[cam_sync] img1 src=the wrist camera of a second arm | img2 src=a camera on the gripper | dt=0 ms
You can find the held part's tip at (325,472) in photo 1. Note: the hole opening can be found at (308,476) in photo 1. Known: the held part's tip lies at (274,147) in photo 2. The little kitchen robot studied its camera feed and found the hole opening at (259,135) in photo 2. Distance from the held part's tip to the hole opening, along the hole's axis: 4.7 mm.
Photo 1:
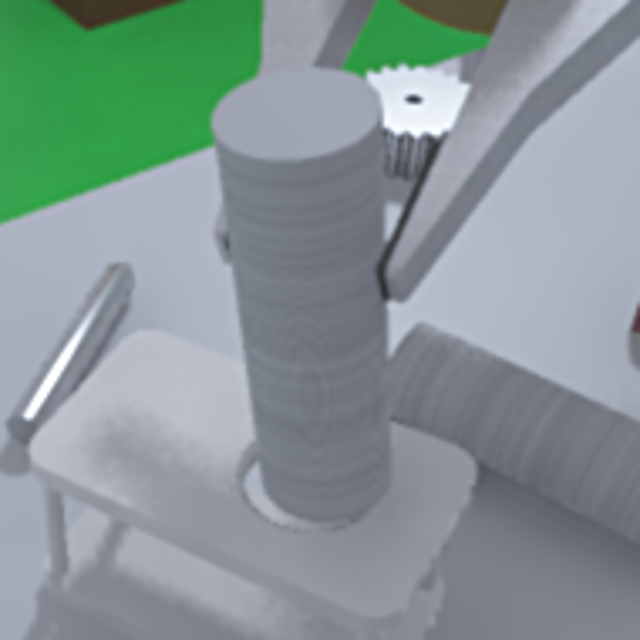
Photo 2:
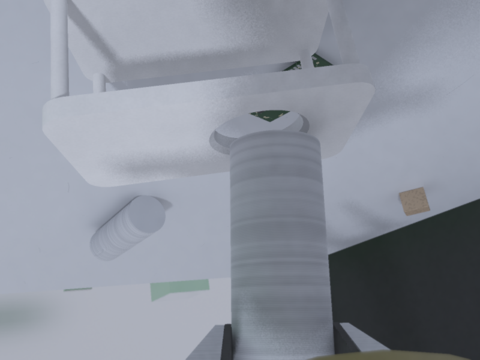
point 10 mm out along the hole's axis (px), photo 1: (311,447)
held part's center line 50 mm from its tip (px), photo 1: (312,308)
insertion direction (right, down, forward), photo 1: [0.03, 0.70, 0.71]
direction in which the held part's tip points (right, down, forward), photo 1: [0.17, 0.70, 0.69]
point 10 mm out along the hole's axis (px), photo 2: (264,162)
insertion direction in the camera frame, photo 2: [-0.14, -0.93, 0.34]
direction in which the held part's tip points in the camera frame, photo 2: [-0.01, -0.96, 0.28]
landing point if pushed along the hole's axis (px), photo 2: (272,134)
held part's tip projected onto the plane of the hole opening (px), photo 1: (324,485)

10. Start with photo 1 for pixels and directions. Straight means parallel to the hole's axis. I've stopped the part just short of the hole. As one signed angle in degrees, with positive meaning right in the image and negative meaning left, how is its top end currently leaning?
-8°

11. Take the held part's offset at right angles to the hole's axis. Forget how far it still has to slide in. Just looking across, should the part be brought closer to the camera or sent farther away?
farther away

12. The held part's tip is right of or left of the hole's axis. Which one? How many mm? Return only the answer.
right, 3.9 mm

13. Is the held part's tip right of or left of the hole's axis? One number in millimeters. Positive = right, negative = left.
3.9

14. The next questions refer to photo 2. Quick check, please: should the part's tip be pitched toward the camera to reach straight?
No

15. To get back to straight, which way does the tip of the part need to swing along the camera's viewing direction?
Away from the camera
